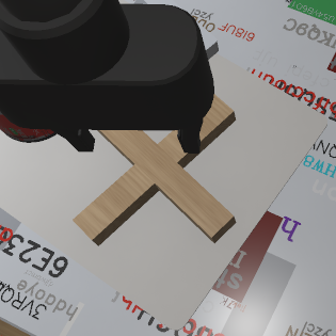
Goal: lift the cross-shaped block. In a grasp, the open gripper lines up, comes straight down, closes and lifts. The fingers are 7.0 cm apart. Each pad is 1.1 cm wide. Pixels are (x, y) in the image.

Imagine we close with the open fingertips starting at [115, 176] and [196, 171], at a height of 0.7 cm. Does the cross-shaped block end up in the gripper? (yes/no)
yes
